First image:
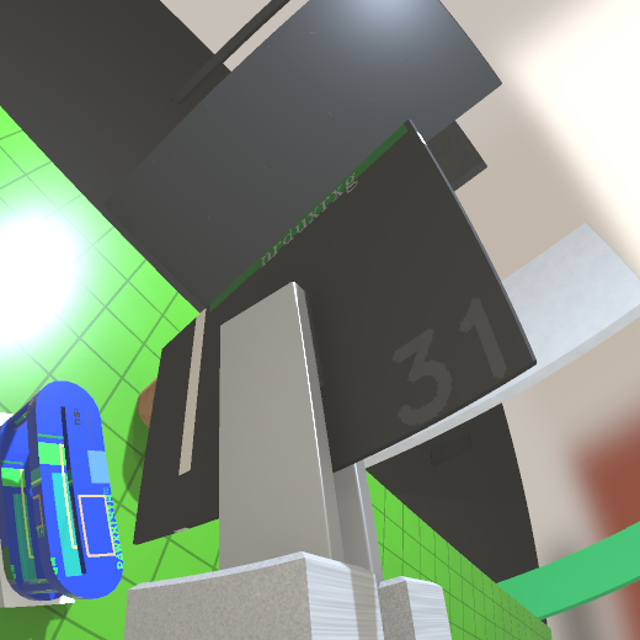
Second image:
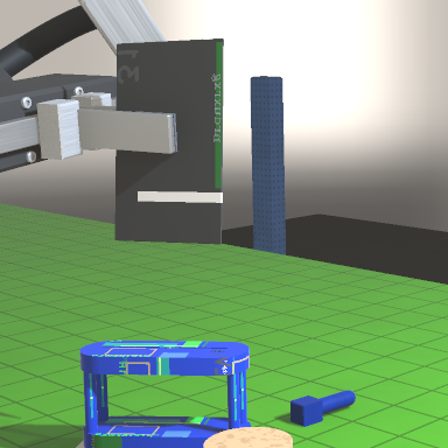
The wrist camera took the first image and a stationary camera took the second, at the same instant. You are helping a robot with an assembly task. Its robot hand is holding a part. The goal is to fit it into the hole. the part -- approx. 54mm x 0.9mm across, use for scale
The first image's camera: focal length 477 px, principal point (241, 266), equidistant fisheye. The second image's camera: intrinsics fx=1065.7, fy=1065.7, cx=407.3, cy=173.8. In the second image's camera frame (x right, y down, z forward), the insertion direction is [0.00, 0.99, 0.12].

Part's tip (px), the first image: (149, 437)
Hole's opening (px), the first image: (71, 487)
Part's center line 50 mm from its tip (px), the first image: (290, 337)
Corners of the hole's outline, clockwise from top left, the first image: (60, 408), (65, 408), (86, 571), (81, 571)
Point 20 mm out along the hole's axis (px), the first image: (103, 472)
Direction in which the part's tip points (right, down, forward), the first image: [-0.61, 0.58, 0.55]
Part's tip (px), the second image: (167, 242)
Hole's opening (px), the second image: (164, 347)
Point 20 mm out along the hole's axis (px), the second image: (163, 301)
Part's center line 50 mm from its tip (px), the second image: (168, 125)
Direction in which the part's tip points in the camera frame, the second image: [-0.01, 1.00, -0.01]
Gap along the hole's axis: 45.5 mm
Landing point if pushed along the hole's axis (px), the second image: (170, 346)
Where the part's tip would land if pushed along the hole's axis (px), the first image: (64, 480)
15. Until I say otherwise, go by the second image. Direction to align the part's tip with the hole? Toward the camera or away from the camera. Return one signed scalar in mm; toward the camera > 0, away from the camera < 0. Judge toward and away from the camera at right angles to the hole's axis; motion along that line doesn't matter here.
+1.3
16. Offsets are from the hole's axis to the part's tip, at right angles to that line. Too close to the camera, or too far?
Too far.
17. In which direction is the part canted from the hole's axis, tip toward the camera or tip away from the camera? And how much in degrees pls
Toward, 7 degrees
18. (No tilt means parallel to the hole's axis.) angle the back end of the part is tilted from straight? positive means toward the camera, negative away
-7°
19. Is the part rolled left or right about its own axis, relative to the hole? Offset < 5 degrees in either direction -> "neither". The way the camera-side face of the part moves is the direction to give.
Left
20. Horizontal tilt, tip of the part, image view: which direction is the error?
Left
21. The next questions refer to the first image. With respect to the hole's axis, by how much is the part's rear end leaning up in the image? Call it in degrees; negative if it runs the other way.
+3
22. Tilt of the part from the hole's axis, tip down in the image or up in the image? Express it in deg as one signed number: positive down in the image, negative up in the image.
+3
